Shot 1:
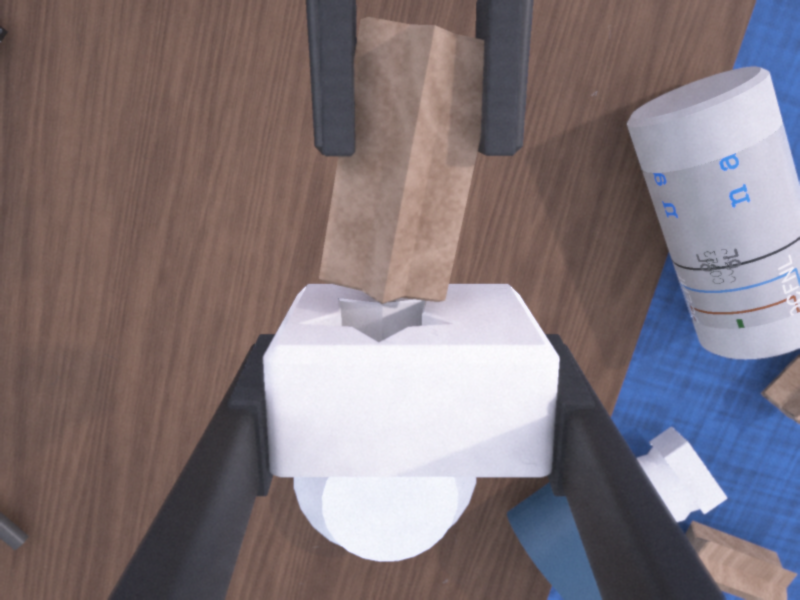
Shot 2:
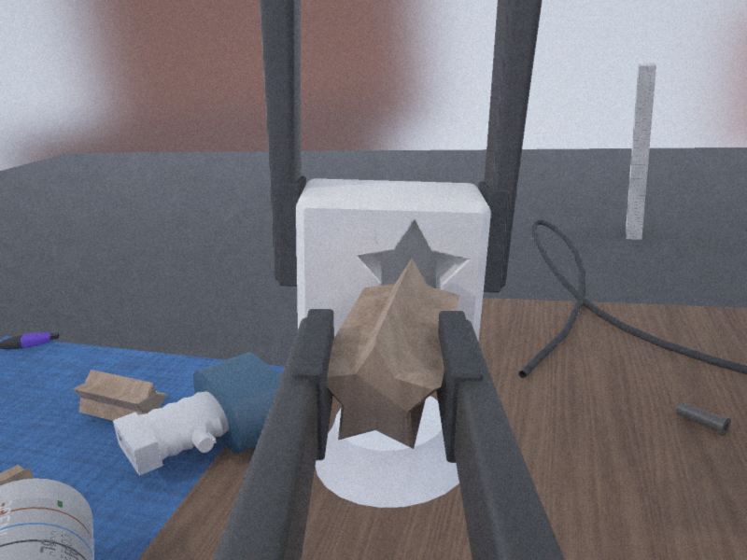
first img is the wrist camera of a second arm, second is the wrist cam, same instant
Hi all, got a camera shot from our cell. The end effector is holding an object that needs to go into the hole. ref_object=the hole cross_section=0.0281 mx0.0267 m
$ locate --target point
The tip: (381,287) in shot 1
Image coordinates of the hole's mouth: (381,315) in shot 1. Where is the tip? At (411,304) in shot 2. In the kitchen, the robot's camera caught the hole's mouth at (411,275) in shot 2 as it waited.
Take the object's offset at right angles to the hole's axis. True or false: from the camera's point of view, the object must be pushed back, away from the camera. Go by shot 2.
False

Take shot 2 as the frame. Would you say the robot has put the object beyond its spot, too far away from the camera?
Yes

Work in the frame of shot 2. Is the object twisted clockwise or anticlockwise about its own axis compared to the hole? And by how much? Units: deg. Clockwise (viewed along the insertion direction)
1° anticlockwise

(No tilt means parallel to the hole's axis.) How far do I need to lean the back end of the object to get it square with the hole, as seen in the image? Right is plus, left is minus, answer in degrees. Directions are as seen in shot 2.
10°

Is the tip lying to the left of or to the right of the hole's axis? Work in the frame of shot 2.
Left

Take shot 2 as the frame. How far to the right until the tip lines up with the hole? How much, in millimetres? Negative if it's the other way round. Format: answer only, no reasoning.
1.0

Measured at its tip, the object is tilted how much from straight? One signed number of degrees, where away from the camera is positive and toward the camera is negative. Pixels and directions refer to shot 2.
+2°

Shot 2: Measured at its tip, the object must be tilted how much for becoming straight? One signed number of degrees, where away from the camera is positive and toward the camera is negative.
-2°
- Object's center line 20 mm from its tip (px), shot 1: (400,185)
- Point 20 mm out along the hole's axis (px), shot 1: (380,208)
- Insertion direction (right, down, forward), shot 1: [0.00, 0.96, 0.27]
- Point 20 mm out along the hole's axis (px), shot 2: (415,306)
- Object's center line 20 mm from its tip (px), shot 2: (398,338)
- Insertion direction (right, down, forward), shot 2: [0.01, -0.37, 0.93]
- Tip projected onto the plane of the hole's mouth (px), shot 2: (410,298)
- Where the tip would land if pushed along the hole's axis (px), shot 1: (382,305)

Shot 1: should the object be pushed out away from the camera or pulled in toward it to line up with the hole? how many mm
pulled in toward the camera, 6.7 mm

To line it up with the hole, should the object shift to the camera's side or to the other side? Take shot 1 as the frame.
the camera's side

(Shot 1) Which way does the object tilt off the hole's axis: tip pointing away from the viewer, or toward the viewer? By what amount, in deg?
1° away
